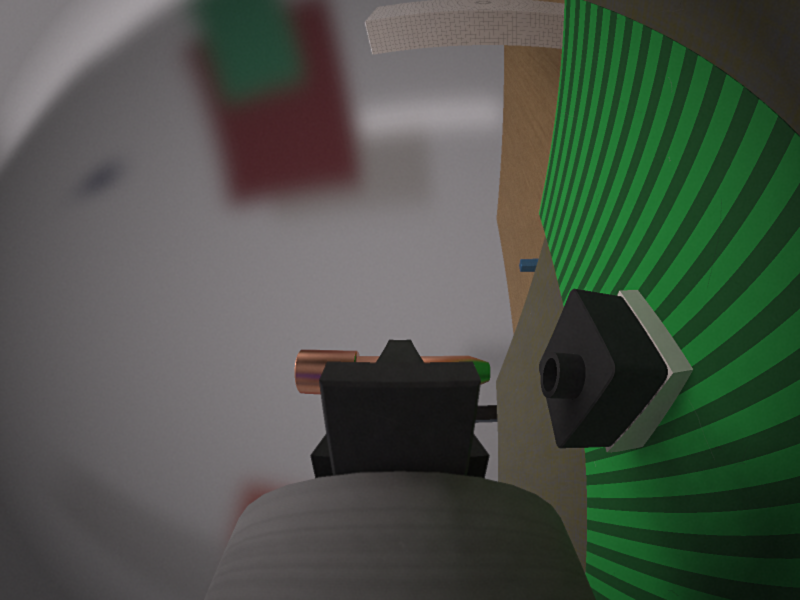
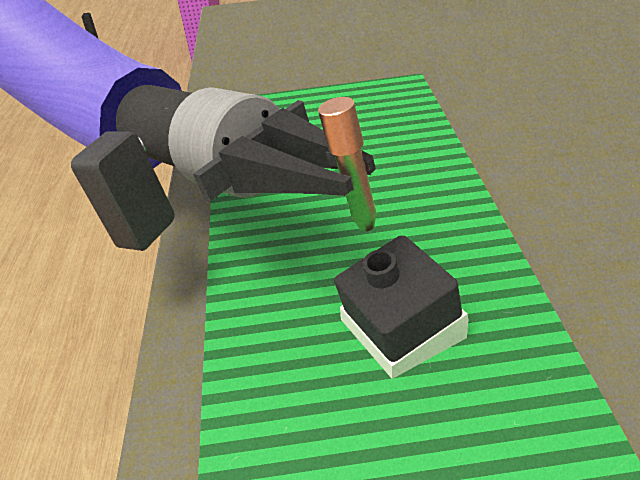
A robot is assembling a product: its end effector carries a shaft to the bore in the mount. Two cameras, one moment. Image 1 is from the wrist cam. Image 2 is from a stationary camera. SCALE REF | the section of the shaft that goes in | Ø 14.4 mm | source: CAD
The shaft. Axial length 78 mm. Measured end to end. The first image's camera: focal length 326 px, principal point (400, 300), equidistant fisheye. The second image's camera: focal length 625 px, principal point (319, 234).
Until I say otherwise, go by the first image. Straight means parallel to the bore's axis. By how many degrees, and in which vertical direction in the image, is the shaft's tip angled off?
7.5° up
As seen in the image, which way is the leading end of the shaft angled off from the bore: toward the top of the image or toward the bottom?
top
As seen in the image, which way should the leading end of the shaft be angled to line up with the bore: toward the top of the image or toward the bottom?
bottom
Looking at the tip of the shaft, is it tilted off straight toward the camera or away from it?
Away
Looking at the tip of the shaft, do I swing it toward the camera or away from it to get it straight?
Toward
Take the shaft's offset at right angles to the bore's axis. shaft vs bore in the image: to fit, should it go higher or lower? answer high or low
high
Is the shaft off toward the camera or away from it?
toward
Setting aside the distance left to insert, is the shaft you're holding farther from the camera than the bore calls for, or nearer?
Nearer
